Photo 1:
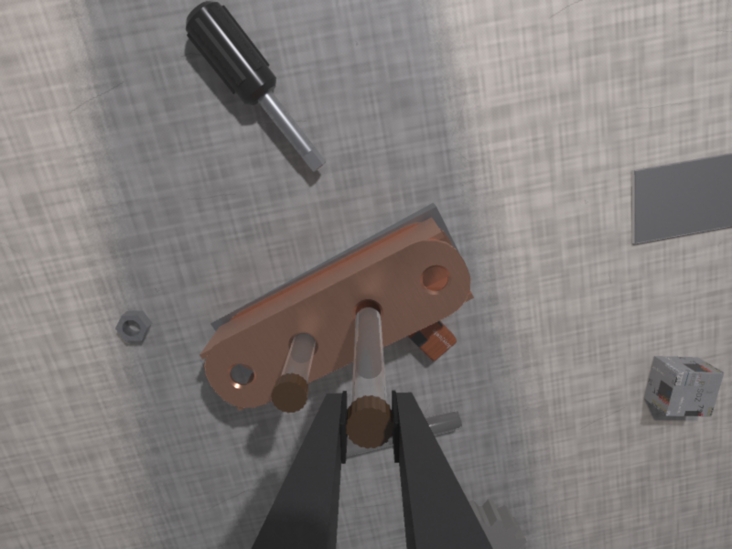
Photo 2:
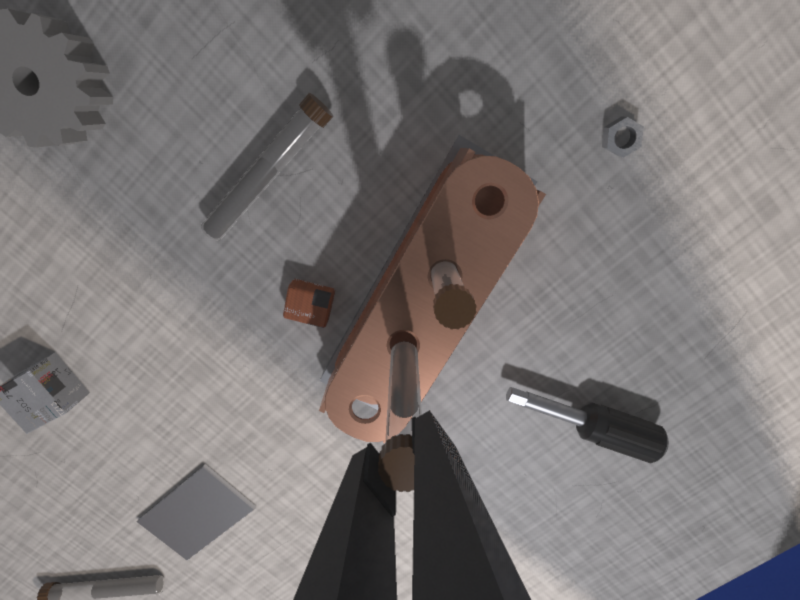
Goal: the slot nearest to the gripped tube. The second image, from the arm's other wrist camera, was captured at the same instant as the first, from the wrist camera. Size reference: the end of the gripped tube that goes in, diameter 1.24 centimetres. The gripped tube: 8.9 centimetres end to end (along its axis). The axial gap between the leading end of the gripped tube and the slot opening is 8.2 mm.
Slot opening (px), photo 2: (403, 345)
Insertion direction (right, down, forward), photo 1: [0.00, -0.31, 0.95]

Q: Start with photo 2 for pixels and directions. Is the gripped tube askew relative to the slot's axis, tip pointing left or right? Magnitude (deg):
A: 0°
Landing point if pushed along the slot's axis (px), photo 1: (368, 311)

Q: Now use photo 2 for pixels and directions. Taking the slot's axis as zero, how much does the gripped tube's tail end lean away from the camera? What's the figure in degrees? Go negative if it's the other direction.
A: 0
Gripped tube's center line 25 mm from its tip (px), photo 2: (404, 376)
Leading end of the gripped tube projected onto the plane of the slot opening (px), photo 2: (404, 346)
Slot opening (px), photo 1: (368, 313)
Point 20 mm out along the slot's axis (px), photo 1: (368, 329)
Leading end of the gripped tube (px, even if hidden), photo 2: (404, 353)
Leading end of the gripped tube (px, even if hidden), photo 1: (368, 318)
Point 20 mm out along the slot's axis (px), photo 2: (403, 362)

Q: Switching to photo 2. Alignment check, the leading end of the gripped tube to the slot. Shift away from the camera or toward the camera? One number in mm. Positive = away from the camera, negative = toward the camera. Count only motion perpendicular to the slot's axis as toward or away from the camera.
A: -0.7
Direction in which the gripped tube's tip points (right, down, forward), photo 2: [0.01, -0.29, 0.96]
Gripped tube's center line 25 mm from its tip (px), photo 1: (368, 340)
